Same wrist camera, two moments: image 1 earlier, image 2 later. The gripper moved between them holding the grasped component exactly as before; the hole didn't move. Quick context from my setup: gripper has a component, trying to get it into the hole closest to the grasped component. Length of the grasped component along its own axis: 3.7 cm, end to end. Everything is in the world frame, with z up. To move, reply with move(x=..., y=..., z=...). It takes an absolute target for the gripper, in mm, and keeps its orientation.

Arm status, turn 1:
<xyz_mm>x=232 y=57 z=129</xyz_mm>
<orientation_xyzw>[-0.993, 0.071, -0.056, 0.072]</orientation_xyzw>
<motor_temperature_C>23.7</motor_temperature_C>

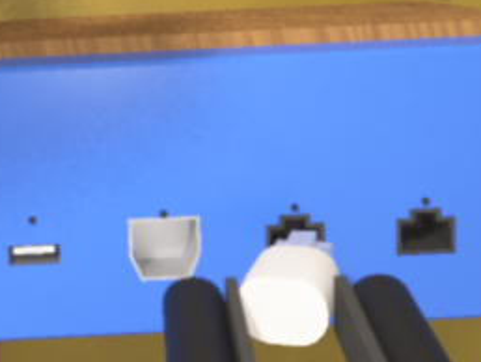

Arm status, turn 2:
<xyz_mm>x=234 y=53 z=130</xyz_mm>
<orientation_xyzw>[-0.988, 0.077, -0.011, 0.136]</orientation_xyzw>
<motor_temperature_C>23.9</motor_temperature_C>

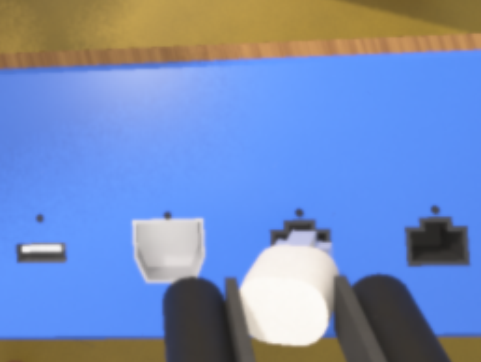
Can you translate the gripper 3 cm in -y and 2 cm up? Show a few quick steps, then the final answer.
Now at x=234 y=53 z=130
Move by x=0 y=-30 z=20
x: 234 + 0 = 234
y: 53 - 30 = 23
z: 130 + 20 = 150
Answer: move(x=234, y=23, z=150)
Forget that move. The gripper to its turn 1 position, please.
move(x=232, y=57, z=129)
